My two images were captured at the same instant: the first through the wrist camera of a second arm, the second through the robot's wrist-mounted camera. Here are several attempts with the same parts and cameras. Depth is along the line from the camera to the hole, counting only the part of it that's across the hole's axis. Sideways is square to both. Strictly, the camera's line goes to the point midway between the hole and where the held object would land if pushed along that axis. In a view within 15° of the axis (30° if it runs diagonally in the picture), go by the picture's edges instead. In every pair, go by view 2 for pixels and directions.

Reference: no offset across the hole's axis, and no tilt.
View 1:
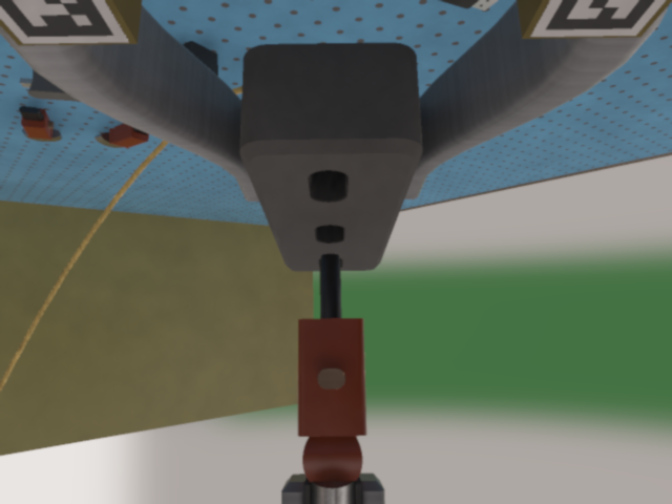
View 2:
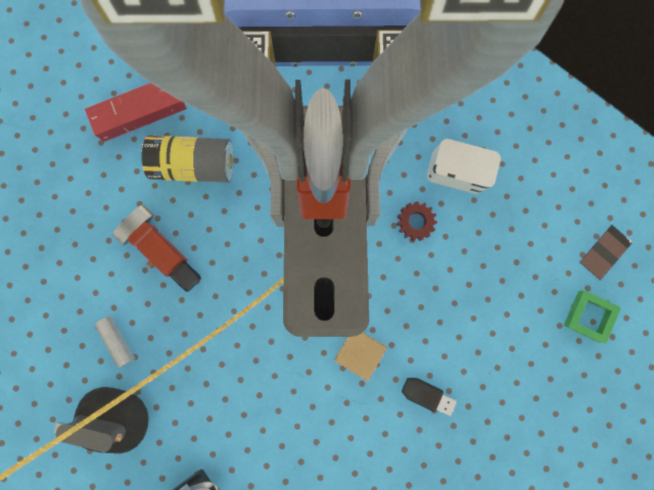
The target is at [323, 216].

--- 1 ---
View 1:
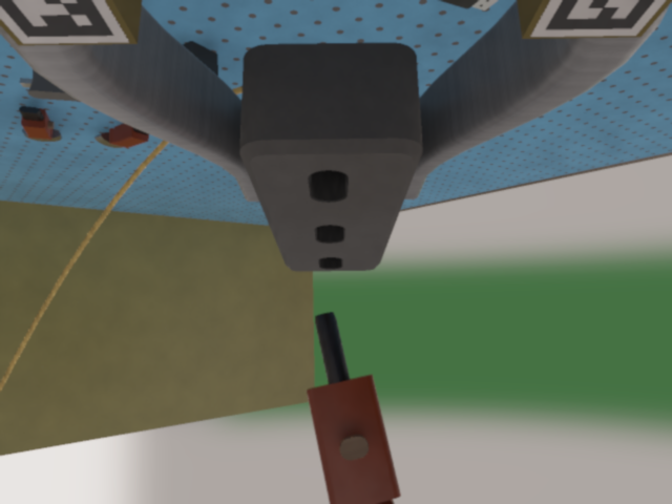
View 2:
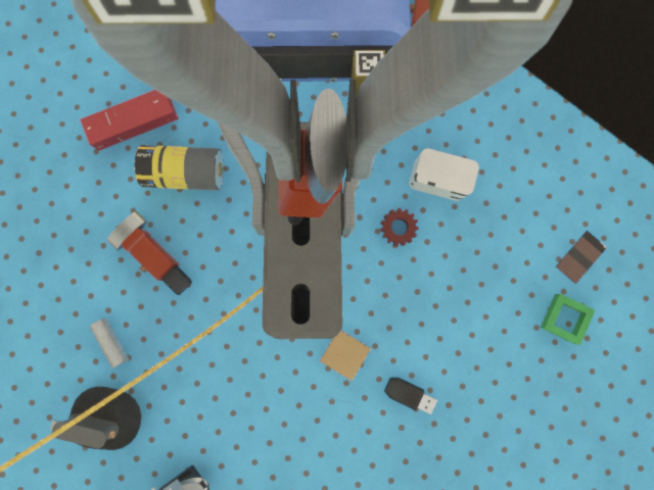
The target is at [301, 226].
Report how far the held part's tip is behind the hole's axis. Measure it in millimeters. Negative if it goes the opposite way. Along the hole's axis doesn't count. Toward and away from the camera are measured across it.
2
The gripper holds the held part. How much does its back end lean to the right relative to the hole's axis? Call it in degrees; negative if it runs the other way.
12
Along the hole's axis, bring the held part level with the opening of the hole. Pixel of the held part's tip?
[297, 223]
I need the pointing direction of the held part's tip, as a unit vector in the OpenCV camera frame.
[-0.21, 0.22, 0.95]
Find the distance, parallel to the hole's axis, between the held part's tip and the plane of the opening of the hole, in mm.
25 mm

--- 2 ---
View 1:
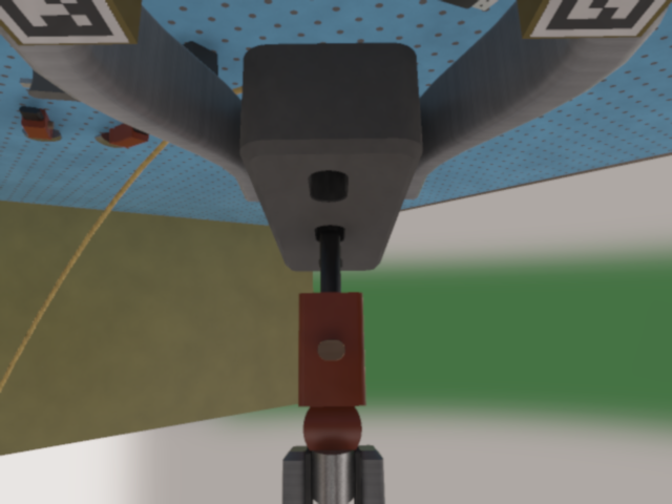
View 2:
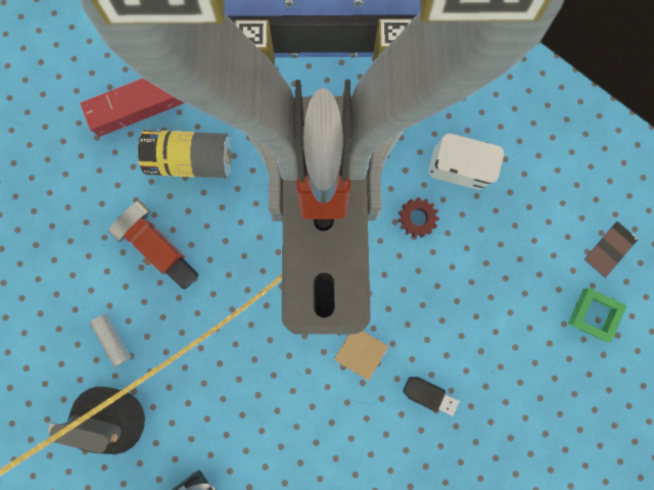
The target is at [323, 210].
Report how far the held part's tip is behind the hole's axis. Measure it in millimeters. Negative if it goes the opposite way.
-1
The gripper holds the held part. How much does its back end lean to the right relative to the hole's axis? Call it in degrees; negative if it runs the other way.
0
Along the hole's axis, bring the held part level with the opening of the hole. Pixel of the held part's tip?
[323, 211]
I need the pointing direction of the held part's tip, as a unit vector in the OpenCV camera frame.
[0.00, 0.24, 0.97]
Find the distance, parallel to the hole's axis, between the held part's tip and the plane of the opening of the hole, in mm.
0 mm

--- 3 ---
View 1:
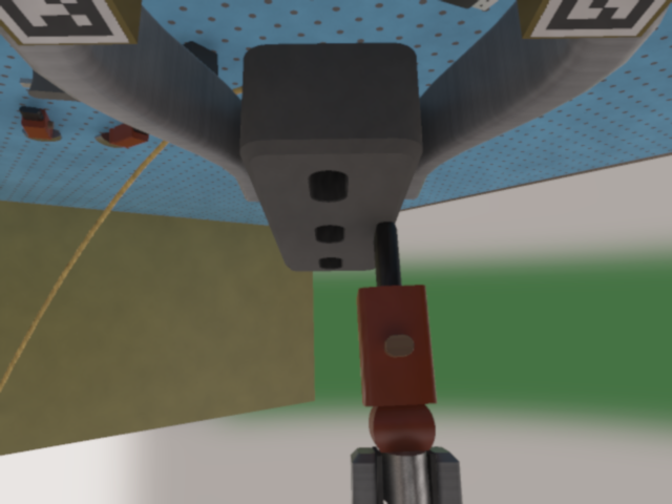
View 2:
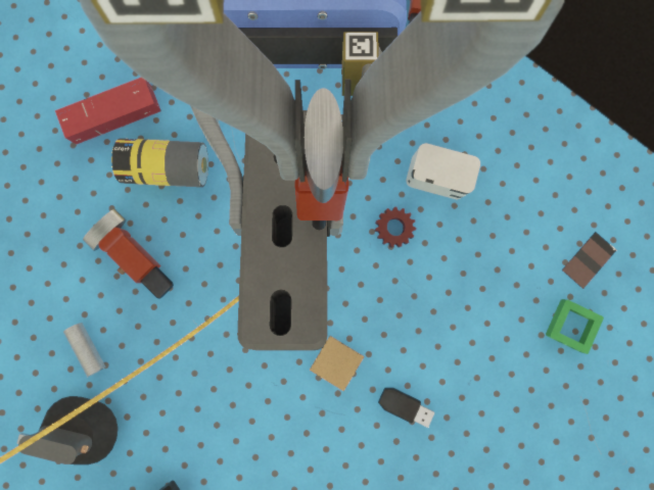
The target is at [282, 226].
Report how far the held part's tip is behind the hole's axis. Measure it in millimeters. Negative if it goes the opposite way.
3
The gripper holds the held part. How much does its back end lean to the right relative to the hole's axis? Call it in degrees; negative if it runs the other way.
2
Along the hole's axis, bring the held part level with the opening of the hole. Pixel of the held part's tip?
[318, 213]
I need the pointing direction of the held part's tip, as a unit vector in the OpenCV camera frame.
[-0.03, 0.26, 0.97]
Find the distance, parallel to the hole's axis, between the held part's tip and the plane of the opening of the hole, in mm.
0 mm

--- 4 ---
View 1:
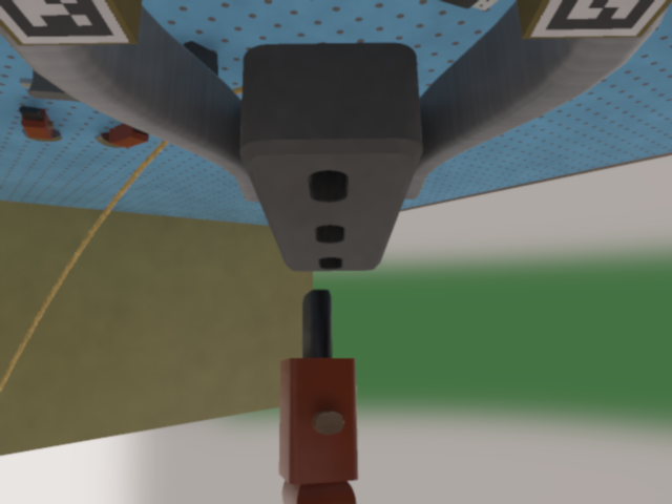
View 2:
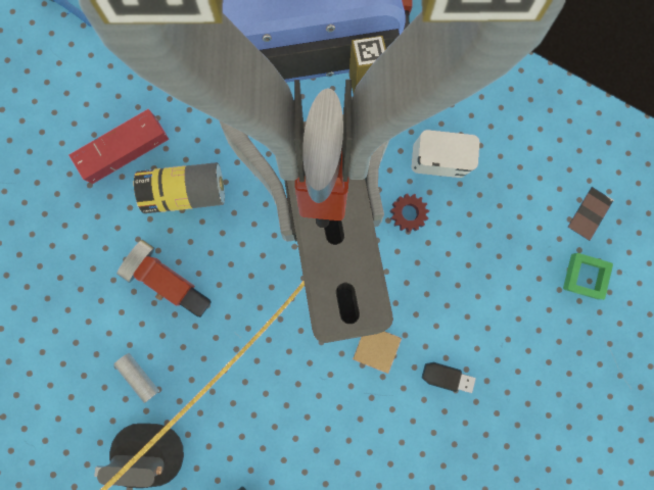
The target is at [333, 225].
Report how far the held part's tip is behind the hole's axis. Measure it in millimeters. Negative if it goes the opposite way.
1
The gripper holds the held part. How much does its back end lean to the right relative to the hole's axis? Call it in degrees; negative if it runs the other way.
0
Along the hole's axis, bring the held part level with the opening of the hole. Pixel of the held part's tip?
[323, 222]
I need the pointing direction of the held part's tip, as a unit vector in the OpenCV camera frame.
[0.00, 0.24, 0.97]
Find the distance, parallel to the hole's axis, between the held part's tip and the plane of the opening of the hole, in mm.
18 mm

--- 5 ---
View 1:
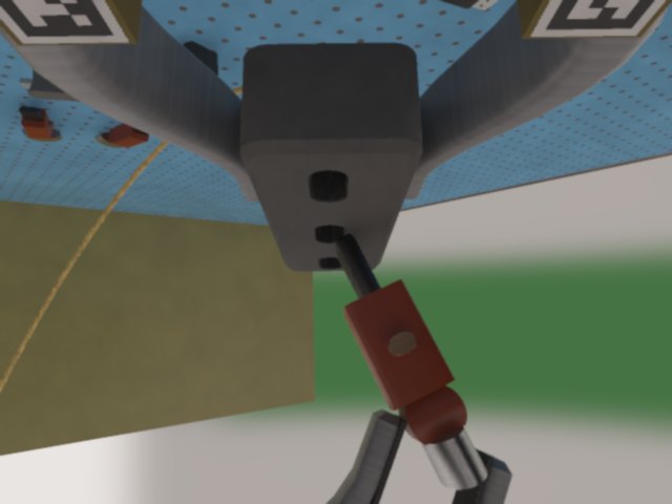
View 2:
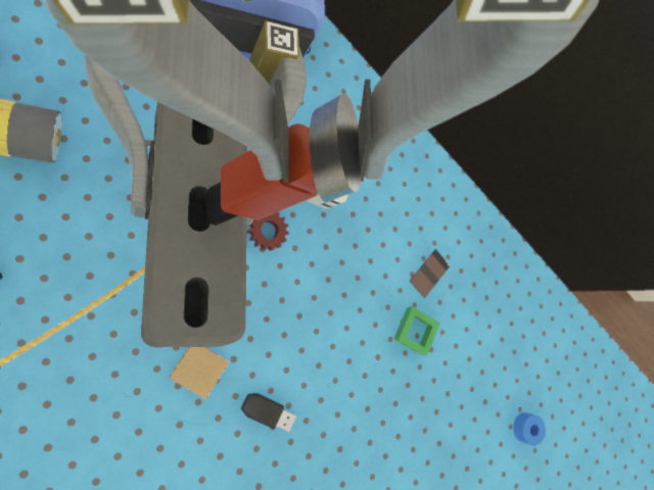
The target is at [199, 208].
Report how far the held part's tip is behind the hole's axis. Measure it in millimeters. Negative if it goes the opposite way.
2
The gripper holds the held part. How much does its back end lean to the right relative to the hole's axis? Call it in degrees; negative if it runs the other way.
22
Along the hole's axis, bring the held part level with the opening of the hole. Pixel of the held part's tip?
[210, 209]
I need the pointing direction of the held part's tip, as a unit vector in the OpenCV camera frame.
[-0.73, 0.23, 0.64]
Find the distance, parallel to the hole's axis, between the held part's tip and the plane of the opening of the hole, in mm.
3 mm
